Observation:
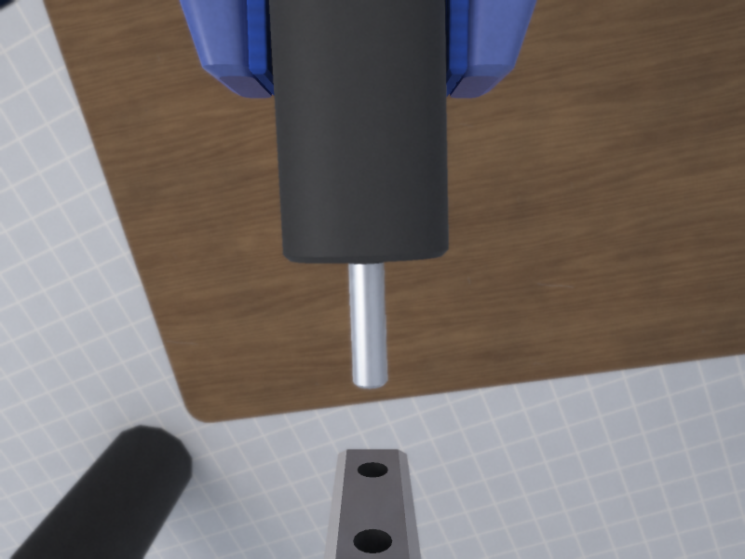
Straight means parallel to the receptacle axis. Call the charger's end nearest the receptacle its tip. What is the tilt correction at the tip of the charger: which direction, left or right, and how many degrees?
Left, 2°
